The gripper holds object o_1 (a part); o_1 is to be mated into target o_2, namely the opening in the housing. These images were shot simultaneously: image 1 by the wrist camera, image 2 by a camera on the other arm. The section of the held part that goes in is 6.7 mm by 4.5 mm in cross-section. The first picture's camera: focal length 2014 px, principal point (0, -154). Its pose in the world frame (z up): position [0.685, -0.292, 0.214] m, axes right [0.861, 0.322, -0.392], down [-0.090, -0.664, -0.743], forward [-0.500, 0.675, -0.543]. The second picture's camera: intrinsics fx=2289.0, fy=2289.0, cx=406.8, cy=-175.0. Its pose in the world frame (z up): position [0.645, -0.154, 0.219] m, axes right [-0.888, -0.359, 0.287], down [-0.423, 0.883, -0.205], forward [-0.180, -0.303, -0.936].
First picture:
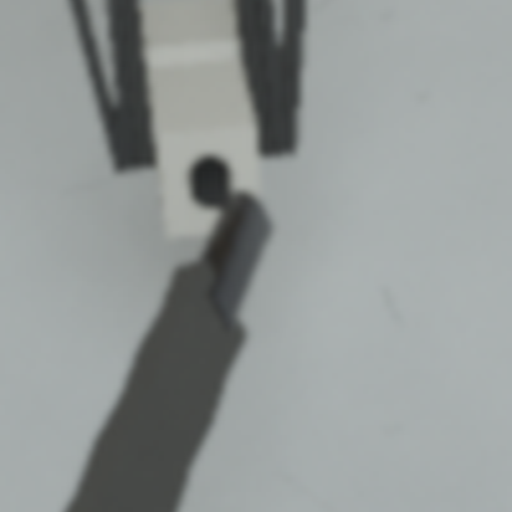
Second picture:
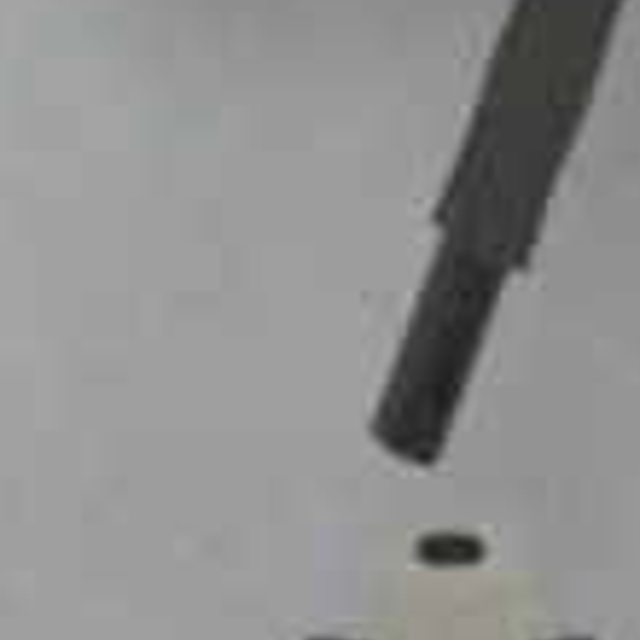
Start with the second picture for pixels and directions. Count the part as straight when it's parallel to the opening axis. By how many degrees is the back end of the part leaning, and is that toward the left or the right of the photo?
20.4°, toward the right.
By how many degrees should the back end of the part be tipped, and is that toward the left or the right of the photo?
20.4°, toward the left.
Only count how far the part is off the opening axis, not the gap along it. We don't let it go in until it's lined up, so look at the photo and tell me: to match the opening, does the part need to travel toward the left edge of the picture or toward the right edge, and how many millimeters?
Toward the right edge, 3 mm
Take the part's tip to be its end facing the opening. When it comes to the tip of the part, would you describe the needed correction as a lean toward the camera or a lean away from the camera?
Away
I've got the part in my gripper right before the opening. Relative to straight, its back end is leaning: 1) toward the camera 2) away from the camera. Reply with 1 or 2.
2
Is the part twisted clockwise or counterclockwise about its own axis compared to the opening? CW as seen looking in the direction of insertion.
counterclockwise
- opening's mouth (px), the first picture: (210, 182)
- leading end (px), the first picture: (249, 214)
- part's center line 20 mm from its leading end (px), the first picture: (200, 328)
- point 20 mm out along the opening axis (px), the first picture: (228, 281)
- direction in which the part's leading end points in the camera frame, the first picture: [0.35, -0.41, 0.84]
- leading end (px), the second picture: (402, 448)
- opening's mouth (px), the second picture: (450, 549)
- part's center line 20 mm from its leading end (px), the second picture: (499, 186)
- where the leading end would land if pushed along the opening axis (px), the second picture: (402, 548)
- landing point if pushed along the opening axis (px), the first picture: (241, 180)
